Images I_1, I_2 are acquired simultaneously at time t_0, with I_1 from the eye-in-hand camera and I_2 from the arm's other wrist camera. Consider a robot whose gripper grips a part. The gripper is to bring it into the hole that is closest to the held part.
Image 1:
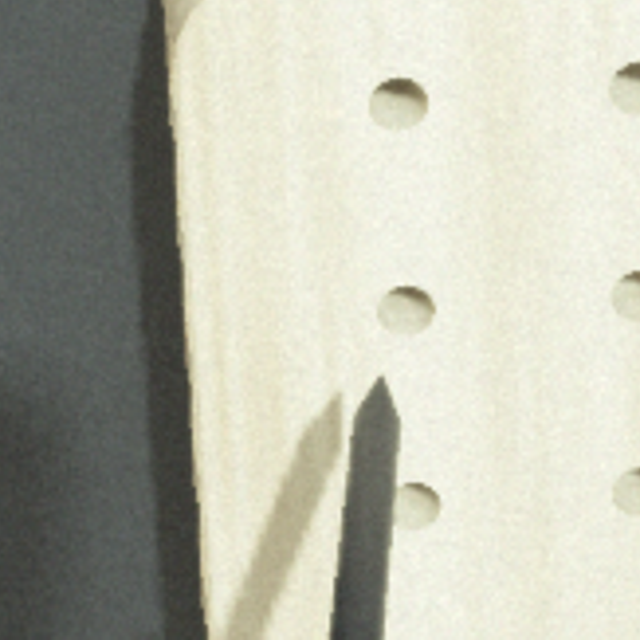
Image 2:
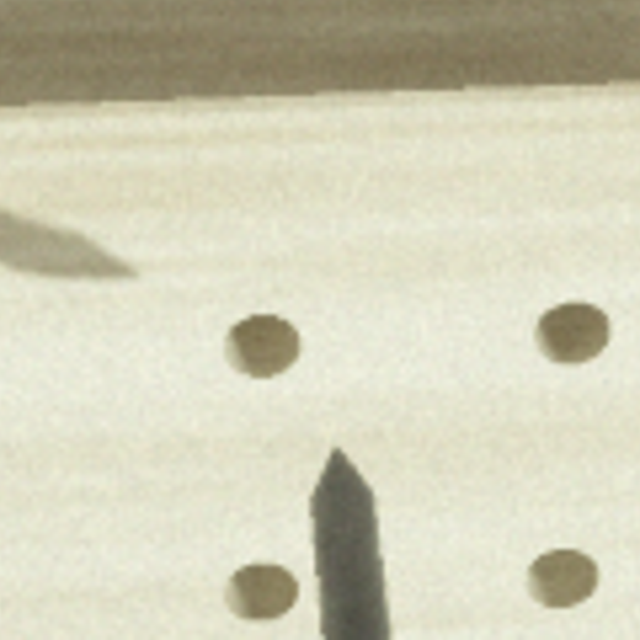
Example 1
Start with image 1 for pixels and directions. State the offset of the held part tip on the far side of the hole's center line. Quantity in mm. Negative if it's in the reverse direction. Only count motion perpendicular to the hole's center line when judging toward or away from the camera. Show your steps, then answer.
Image 1: tip at (381, 377), hole at (405, 311)
Image 2: tip at (336, 450), hole at (262, 346)
Let g be the gap along the axis, d the offset away from image 1's camera, and s the offset to the right in image 1
s ≈ -2.1 mm
In image 1 it looks 3.2 mm out along the axis: 0.56 g + 0.83 d + 0.01 s = 3.2
In image 2 it looks 2.6 mm across the axis (right is positive): -1.0 d + 0.05 s = 2.6
Solving: g = 9.8 mm, d = -2.7 mm
Answer: -2.7
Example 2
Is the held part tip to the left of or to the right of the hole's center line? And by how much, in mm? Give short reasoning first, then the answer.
Tip at (381, 377), hole at (405, 311)
Gap along the axis ≈ 9.8 mm
Pushed straight in, it lands at (362, 278)
Its miss has a component of 36.0 px to the left
Scale that way ≈ 17.02 px/mm
Offset = 36.0 / 17.02 = 2.1 mm
Answer: left, 2.1 mm
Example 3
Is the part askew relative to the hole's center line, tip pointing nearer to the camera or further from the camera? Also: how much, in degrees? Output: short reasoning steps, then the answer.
If it were straight, the part would be seen about 36° from end-on
It's seen about 37° from end-on
Its rear end leans 37 - 36 = 1° further from the camera, so its tip points nearer to the camera
Answer: nearer, 1 degree
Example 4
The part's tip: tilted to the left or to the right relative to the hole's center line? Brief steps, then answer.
Tip at (381, 377)
10 mm back along its center line: (369, 496)
If it were straight, that would be at (403, 492)
The difference has a component of 34.0 px to the left
At about 19.25 px/mm, that's 34.0 / 19.25 = 1.8 mm
Its rear end leans asin(1.8 / 10) = 10° that way, so its tip points to the right
Answer: right
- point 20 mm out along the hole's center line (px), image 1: (452, 531)
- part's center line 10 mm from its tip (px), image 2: (351, 587)
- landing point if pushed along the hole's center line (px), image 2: (318, 298)
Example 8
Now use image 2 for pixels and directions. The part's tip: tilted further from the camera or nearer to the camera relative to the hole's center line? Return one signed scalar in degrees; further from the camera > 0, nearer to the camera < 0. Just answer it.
10
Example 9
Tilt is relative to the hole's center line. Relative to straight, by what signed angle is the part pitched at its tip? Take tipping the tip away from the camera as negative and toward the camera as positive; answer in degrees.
-10°
